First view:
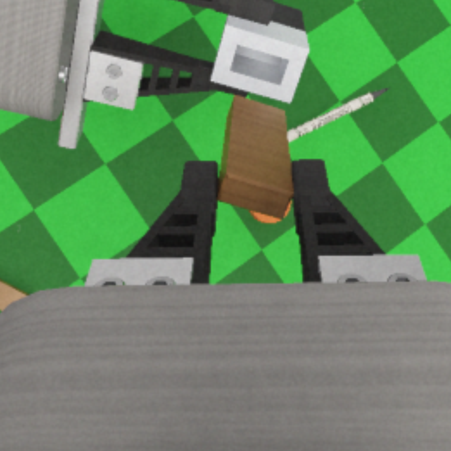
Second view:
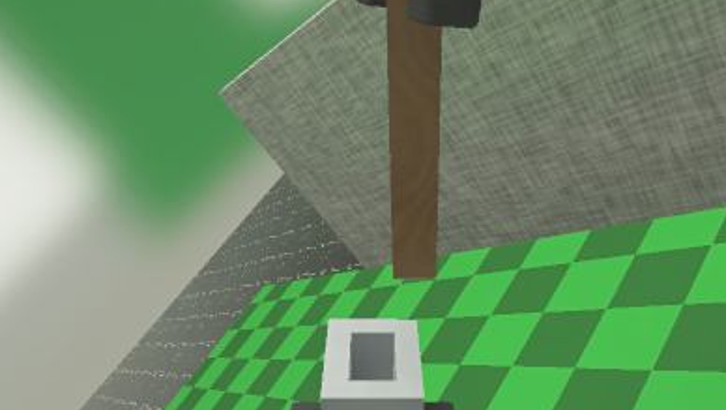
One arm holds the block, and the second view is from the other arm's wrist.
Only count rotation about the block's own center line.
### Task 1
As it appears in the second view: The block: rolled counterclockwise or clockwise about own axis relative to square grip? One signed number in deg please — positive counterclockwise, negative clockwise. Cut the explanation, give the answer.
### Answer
-19
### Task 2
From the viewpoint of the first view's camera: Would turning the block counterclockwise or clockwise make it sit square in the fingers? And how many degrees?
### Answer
19° counterclockwise
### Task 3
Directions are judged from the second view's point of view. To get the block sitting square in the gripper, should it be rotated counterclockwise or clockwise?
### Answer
counterclockwise
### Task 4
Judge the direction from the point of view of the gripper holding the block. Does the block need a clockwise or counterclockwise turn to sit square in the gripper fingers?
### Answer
counterclockwise
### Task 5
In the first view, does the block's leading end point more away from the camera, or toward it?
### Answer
away
